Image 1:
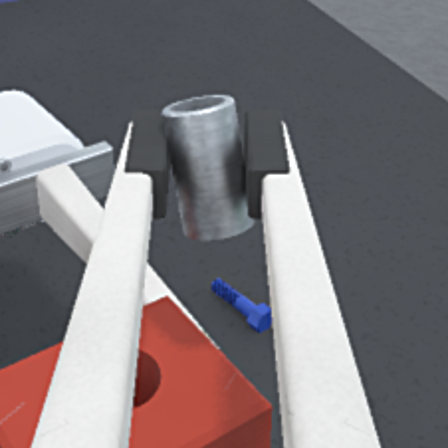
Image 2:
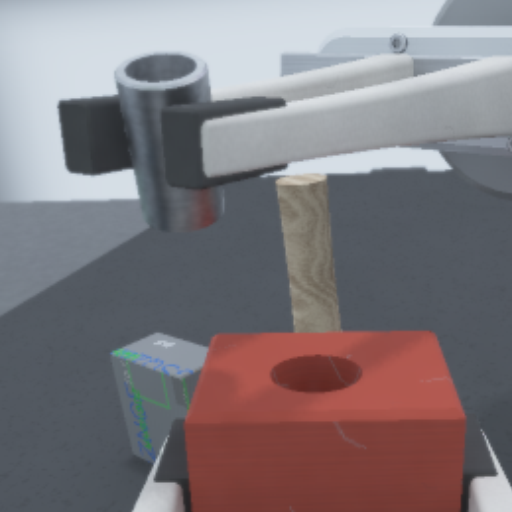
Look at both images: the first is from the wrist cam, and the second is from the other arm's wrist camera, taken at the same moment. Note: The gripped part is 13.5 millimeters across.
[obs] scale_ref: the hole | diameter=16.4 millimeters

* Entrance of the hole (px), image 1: (118, 378)
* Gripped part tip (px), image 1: (219, 226)
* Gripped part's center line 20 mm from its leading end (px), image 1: (200, 123)
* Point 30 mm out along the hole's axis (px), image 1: (110, 252)
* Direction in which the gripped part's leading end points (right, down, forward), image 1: [0.17, 0.97, 0.17]
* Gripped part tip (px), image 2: (183, 210)
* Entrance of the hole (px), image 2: (316, 372)
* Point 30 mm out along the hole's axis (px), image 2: (312, 202)
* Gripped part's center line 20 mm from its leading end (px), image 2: (164, 92)
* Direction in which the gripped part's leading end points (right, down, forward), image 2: [0.01, 0.73, 0.68]
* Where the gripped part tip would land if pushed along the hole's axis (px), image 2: (197, 368)
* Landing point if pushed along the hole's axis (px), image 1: (217, 341)
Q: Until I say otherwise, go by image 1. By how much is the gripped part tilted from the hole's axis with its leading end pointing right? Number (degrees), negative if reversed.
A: 9
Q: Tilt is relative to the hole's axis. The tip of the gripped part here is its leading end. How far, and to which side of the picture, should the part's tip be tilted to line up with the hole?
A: 9° to the left
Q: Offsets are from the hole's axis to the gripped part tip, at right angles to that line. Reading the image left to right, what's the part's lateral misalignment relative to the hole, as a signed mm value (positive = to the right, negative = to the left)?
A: +19.7 mm
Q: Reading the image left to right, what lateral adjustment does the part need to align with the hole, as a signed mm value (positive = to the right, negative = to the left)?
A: -19.7 mm
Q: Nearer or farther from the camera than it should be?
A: farther
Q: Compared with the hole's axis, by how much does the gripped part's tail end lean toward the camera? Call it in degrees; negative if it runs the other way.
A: -17
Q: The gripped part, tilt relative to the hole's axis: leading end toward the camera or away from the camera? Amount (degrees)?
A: Toward, 17°
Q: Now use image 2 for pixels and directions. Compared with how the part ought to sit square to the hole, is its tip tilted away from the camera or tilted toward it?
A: Away from the camera
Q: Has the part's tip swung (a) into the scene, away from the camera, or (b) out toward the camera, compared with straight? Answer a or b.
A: a
